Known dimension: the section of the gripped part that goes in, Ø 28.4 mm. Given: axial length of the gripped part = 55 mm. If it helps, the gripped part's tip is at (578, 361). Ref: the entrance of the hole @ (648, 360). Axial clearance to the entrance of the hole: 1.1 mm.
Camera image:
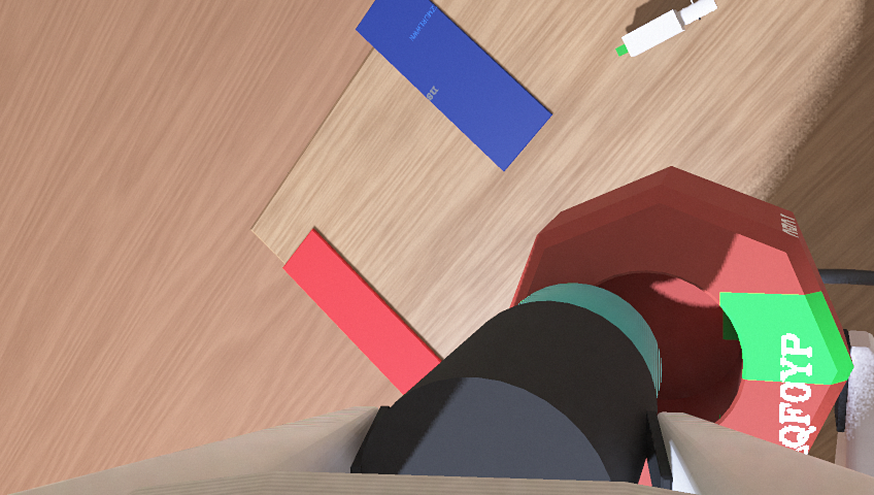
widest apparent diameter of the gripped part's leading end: 160 px
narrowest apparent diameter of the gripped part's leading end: 145 px
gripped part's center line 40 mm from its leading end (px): (516, 454)
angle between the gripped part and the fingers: 13°
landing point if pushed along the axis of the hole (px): (579, 359)
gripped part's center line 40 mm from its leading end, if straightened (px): (522, 470)

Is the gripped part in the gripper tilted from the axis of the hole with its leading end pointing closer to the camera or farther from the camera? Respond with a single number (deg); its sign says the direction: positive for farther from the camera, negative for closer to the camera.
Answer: 2

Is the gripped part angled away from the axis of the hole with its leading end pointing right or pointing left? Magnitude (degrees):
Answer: right, 2°

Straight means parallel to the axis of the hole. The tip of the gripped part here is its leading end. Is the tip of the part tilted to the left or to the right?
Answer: The tip is tilted to the right.

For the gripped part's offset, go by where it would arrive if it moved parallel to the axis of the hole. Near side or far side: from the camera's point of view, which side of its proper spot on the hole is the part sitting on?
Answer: Far side

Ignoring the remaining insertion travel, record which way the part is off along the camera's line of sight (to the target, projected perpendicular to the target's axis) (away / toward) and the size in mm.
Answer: Away, 5 mm
